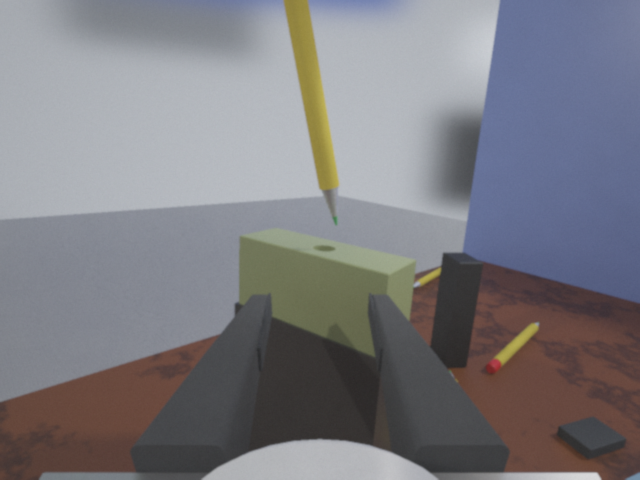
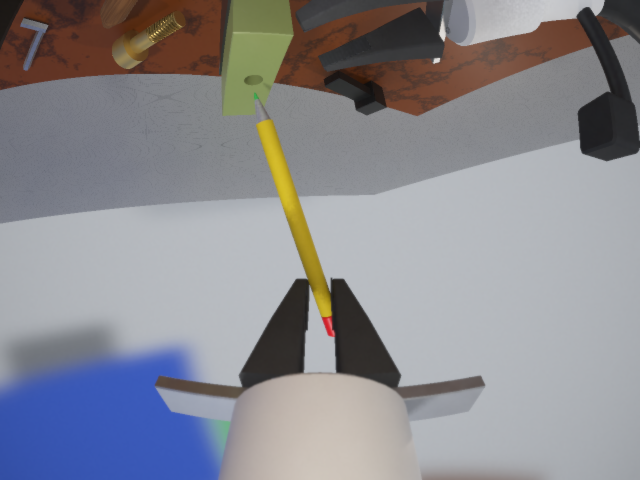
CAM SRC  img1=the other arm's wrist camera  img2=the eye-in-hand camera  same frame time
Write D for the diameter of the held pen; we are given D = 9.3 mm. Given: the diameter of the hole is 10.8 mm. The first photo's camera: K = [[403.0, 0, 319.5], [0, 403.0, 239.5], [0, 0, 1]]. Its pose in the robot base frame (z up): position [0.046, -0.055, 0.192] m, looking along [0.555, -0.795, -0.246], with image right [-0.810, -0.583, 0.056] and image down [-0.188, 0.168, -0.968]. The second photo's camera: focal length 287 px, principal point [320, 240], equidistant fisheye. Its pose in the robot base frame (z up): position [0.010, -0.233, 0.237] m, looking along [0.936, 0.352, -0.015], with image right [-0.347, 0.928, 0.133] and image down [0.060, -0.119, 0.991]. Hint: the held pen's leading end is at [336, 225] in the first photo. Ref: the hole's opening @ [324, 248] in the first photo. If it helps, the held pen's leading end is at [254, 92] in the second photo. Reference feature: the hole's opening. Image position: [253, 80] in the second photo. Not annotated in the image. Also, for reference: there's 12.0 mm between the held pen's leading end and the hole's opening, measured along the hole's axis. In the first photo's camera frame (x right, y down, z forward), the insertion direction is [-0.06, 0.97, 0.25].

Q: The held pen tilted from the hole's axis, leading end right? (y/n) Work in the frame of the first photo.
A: Yes

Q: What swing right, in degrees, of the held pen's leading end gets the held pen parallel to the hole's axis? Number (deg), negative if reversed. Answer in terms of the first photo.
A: -13

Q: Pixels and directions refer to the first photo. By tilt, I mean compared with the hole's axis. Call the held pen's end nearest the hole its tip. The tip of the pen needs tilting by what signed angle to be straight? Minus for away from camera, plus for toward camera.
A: +8°

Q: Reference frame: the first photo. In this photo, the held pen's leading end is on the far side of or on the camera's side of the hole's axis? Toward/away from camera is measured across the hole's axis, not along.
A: Camera's side

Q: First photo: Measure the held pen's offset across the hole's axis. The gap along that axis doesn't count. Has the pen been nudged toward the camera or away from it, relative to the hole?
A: Toward it
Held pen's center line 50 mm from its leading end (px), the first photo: [316, 112]
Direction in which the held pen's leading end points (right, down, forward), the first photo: [0.18, 0.91, 0.36]
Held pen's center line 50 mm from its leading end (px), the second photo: [282, 179]
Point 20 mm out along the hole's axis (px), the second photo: [255, 110]
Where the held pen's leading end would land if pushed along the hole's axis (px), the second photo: [253, 74]
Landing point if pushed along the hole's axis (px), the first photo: [334, 250]

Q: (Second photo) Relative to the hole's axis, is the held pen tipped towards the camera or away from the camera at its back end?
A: Away

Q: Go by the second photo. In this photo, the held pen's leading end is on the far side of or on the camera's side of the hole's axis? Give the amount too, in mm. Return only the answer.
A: Camera's side, 5.4 mm

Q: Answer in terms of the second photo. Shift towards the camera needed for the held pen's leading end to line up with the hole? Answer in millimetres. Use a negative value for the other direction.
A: -5.4
